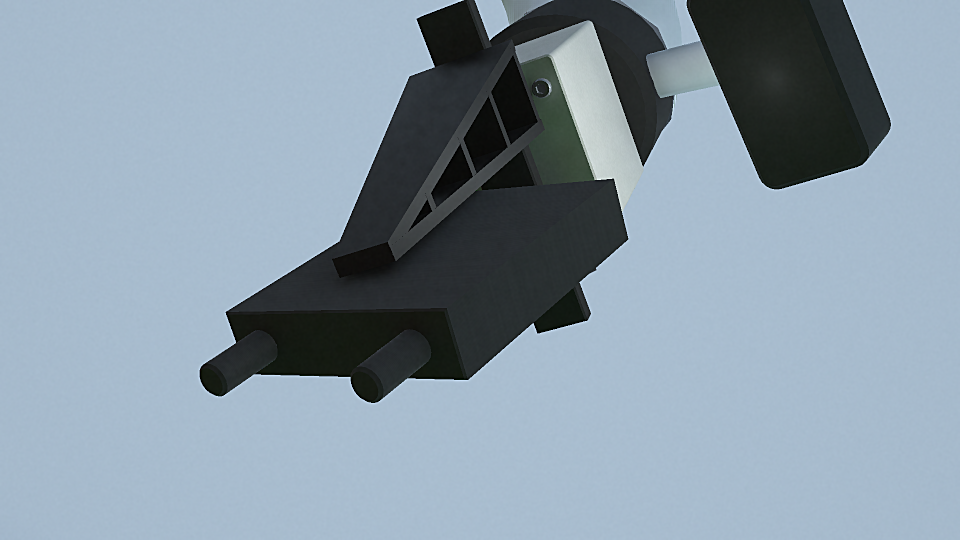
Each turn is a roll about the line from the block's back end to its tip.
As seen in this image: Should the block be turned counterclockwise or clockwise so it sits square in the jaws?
counterclockwise

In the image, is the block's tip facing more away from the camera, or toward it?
toward

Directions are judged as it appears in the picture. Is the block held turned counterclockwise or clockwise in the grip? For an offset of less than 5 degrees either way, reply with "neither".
clockwise
